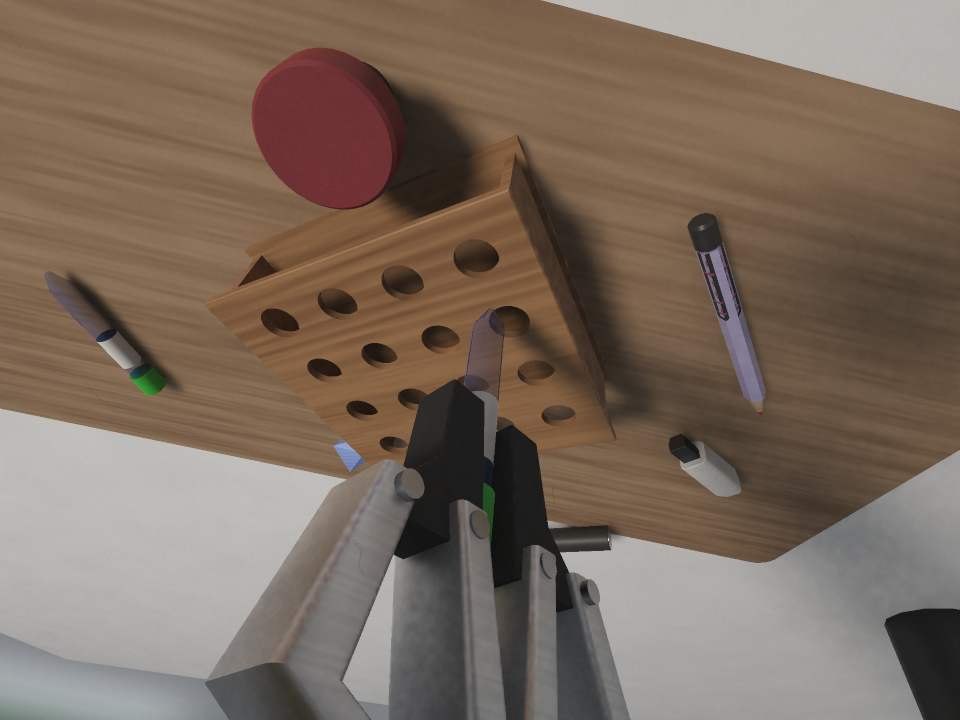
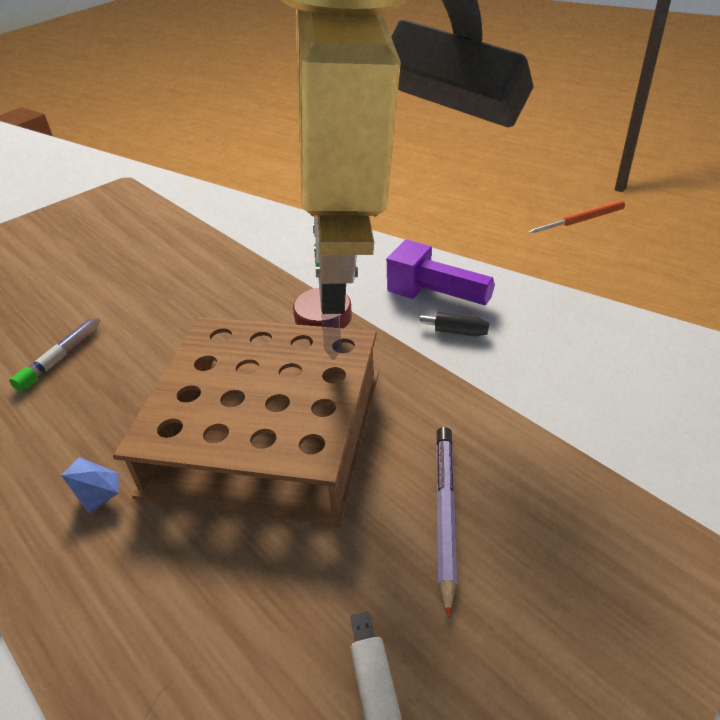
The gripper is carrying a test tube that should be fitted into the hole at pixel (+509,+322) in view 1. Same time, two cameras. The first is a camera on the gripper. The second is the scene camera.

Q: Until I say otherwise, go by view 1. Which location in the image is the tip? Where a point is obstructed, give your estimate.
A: [490, 311]
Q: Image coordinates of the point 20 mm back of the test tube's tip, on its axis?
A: [484, 361]
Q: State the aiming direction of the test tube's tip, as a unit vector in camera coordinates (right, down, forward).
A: [0.09, -0.71, 0.70]
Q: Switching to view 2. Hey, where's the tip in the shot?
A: [333, 358]
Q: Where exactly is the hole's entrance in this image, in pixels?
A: [334, 375]
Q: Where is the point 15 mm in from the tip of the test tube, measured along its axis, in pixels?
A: [331, 336]
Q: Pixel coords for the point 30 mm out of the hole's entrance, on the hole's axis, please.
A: [329, 329]
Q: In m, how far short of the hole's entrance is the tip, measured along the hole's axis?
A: 0.0038 m
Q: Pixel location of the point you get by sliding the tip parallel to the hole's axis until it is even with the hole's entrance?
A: [334, 363]
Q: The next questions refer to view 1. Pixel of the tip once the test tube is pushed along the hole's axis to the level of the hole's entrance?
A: [492, 302]
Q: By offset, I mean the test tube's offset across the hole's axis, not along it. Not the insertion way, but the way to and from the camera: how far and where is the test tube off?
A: 6.5 mm too close to the camera
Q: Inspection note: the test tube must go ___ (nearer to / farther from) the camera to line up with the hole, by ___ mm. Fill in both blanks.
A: Farther from, 6.5 mm
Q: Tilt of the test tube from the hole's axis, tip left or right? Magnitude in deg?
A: 1° left
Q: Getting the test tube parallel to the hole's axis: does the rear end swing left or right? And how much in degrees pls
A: 1° left
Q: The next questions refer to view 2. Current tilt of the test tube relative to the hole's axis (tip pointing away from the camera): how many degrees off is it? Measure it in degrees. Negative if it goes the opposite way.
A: 1
